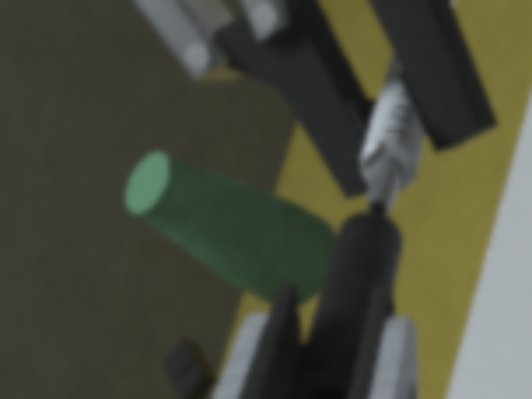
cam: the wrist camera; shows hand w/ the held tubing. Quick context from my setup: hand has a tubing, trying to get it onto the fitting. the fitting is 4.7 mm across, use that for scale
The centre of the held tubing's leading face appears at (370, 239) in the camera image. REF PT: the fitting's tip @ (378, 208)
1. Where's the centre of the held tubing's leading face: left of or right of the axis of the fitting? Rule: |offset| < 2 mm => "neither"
neither

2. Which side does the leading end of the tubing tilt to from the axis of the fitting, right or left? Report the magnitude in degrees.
0°

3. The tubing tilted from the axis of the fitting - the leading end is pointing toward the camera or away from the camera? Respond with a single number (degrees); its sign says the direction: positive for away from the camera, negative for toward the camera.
0
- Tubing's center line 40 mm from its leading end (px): (332, 391)
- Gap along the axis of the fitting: 10.3 mm
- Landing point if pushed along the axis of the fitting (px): (378, 208)
